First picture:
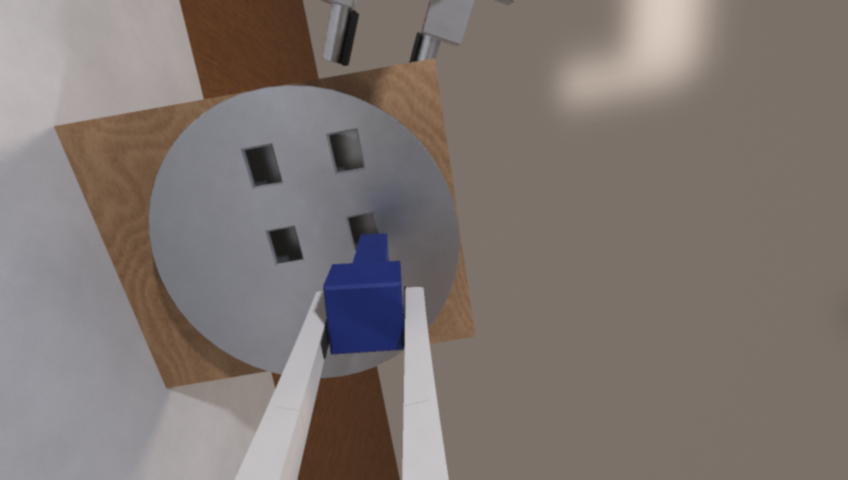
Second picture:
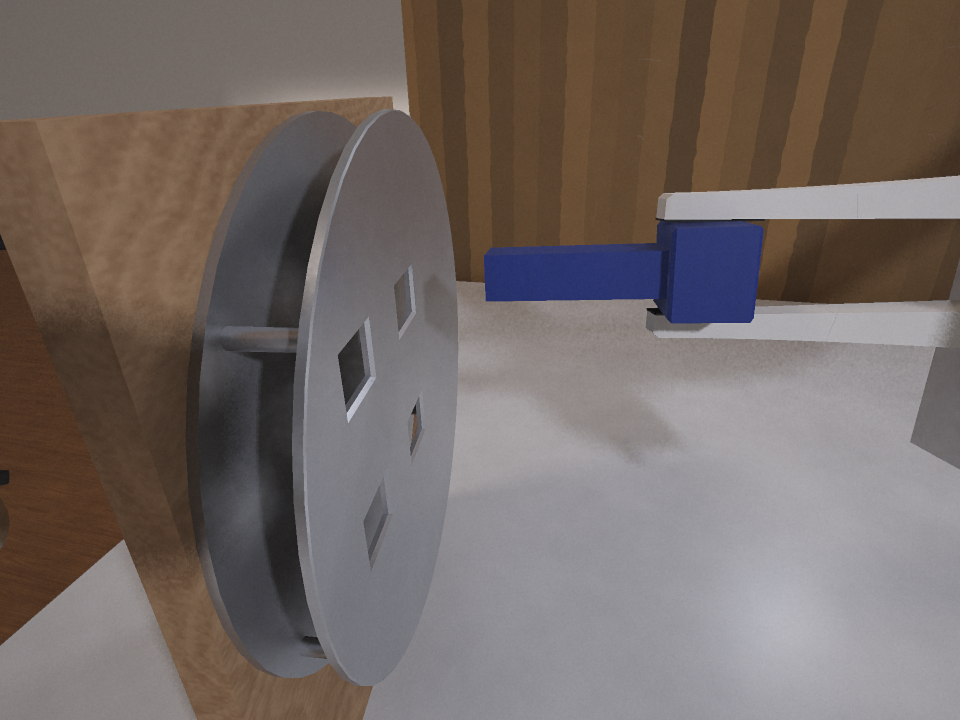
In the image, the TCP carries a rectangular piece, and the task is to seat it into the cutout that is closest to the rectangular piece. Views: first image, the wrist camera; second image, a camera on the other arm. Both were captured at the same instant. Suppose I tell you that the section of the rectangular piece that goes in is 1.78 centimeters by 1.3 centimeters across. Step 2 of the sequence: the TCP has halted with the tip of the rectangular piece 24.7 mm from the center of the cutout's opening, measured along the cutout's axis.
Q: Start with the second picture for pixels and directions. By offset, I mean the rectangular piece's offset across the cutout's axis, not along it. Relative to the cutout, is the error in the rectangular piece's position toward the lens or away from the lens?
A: Away from the lens

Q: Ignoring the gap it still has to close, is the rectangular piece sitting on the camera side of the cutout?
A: No

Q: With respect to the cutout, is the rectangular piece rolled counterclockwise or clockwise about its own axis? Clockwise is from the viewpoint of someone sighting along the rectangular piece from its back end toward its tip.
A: Clockwise

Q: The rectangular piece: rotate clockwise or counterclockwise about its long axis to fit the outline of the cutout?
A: Counterclockwise

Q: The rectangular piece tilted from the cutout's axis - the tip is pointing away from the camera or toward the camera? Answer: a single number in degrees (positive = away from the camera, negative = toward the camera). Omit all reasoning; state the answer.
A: 0.7

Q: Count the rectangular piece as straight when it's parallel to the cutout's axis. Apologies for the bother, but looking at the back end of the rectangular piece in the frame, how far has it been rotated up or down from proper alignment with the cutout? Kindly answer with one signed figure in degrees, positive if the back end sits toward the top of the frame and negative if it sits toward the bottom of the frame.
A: +1.9°

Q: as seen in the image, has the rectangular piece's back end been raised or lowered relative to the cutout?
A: it's been raised.
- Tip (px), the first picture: (375, 251)
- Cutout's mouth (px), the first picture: (364, 232)
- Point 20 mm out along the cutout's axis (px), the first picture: (359, 243)
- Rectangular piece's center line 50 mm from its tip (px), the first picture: (369, 292)
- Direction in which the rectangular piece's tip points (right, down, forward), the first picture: [-0.07, -0.29, 0.96]
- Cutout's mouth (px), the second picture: (405, 300)
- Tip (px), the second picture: (488, 273)
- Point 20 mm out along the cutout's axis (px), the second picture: (471, 301)
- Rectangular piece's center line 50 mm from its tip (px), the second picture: (663, 269)
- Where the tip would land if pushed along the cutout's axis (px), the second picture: (406, 272)
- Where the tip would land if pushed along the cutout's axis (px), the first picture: (378, 236)
